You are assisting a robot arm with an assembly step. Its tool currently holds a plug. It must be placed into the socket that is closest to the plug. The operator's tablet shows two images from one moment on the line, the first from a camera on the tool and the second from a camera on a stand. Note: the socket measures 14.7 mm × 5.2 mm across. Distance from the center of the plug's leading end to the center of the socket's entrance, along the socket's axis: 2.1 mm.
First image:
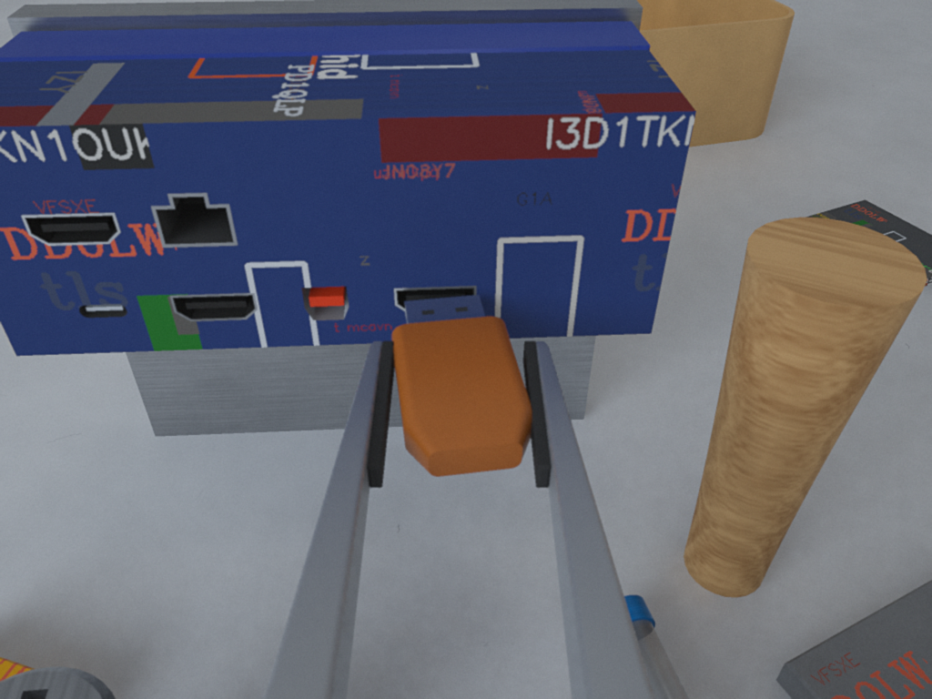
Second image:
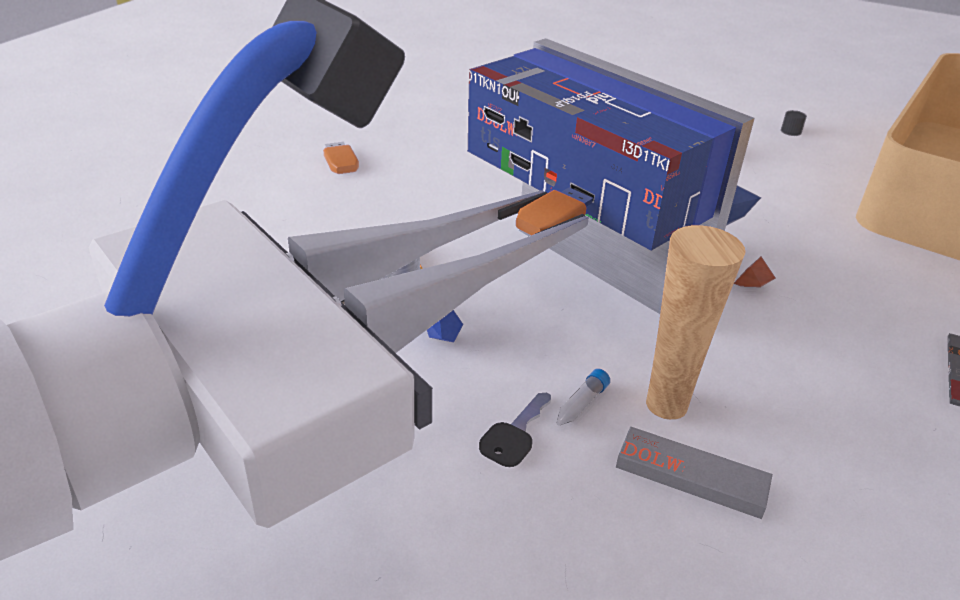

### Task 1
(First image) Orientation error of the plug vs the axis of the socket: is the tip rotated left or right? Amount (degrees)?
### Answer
5° left

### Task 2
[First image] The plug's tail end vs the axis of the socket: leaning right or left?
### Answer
right

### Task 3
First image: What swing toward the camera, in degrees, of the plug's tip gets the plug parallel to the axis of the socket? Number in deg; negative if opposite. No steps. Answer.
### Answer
-1

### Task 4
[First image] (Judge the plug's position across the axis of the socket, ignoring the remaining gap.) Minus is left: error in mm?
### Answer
1 mm

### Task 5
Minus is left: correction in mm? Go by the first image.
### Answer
-1 mm
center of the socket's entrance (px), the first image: (435, 300)
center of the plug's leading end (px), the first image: (442, 307)
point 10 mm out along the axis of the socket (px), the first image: (437, 332)
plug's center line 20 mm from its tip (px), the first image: (457, 376)
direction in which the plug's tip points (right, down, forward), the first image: [-0.15, -0.63, 0.76]
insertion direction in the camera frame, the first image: [-0.06, -0.63, 0.77]
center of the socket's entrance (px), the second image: (581, 194)
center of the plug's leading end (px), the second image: (580, 196)
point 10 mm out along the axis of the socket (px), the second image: (567, 200)
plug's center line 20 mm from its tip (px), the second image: (554, 212)
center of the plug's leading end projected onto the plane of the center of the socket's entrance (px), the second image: (583, 195)
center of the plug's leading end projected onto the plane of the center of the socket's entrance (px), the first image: (441, 300)

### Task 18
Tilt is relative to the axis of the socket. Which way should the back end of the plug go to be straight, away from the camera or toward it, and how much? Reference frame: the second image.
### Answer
Away from the camera, 3 degrees.
